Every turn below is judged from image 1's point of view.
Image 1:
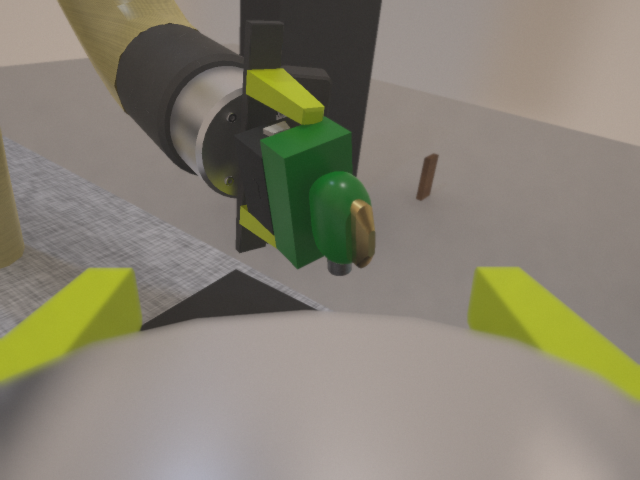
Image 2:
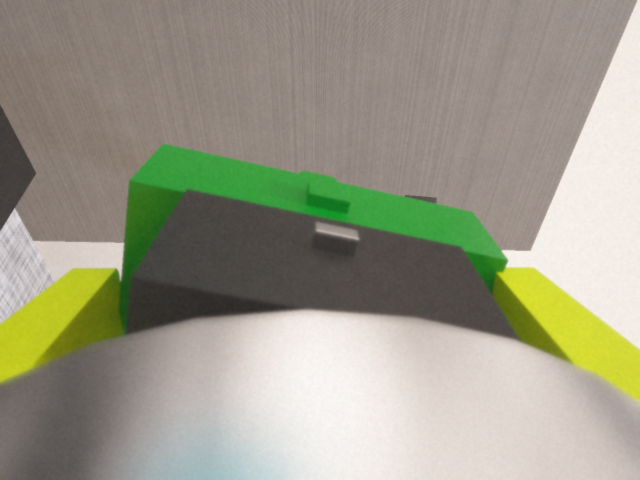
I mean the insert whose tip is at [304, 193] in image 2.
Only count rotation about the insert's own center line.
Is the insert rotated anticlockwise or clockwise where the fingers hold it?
Anticlockwise
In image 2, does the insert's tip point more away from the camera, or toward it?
Away
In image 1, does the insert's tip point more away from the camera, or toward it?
Toward
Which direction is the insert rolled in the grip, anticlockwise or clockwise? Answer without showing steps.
Anticlockwise
